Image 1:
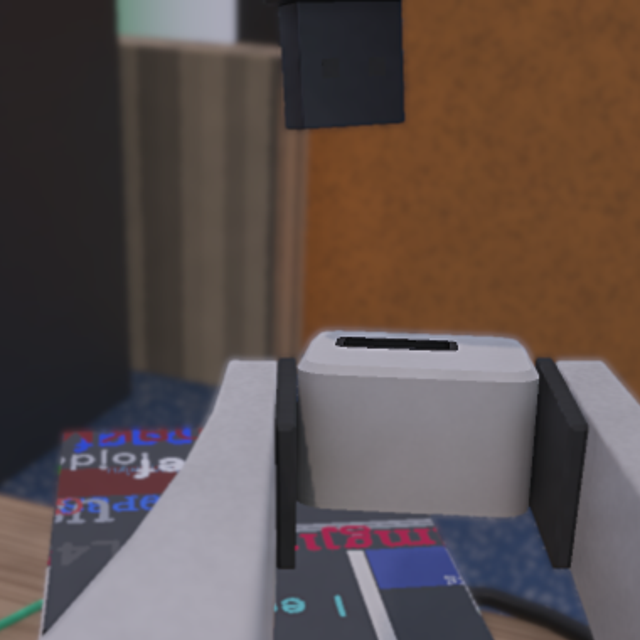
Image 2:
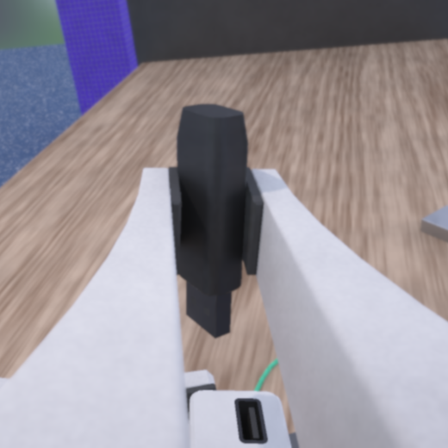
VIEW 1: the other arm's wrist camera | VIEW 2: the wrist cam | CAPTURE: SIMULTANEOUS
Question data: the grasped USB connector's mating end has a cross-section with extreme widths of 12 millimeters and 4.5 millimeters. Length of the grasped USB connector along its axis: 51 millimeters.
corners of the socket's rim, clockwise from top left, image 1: (345, 338), (449, 342), (450, 350), (342, 345)
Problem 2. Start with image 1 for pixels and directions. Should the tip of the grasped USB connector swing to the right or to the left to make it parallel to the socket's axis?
left
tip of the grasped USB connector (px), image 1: (345, 127)
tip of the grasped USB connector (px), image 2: (207, 324)
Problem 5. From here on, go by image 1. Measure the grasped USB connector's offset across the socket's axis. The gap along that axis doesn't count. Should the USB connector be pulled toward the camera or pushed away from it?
pushed
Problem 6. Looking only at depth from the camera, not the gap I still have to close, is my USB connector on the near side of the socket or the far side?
It's on the near side.
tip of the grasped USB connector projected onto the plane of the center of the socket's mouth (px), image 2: (202, 400)
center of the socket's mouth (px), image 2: (250, 419)
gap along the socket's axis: 24 mm
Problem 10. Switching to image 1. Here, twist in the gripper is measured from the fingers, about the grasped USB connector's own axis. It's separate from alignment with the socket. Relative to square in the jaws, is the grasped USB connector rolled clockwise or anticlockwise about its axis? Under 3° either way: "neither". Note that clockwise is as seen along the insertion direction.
anticlockwise
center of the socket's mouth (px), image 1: (396, 344)
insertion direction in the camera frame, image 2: [-0.02, 0.89, 0.45]
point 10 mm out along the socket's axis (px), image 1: (400, 258)
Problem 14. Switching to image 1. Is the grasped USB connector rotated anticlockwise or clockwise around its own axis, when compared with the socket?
anticlockwise
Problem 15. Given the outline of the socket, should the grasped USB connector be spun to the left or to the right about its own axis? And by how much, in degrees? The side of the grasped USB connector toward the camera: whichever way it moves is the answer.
left, 33°
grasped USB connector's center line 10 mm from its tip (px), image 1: (341, 23)
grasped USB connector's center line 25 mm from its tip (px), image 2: (209, 227)
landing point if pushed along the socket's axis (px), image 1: (338, 360)
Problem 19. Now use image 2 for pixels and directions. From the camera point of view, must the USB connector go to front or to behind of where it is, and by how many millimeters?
To front, 4 mm
